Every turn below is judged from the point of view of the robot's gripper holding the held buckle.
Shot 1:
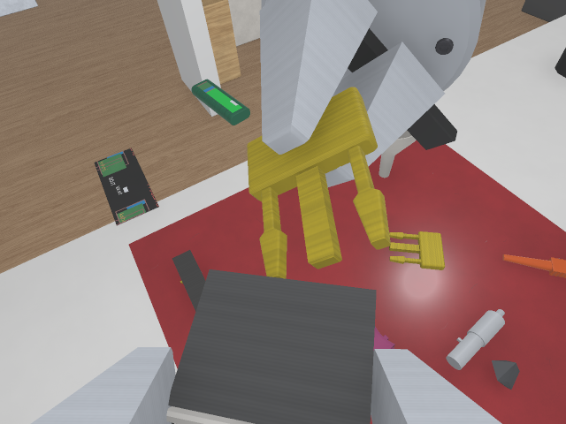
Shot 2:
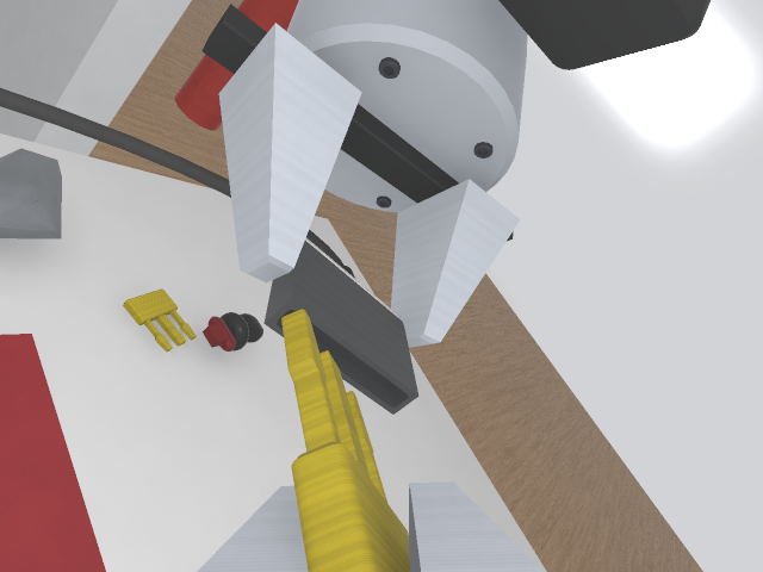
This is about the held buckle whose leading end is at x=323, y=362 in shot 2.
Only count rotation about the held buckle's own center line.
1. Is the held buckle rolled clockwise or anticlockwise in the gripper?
anticlockwise

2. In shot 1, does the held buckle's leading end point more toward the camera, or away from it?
toward
